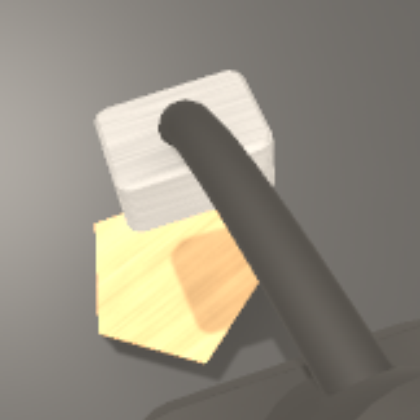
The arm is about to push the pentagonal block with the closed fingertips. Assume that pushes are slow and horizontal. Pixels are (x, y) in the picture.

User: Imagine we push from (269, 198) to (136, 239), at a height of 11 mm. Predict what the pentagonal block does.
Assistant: It slides, and turns counterclockwise by about 45° (seen from above).
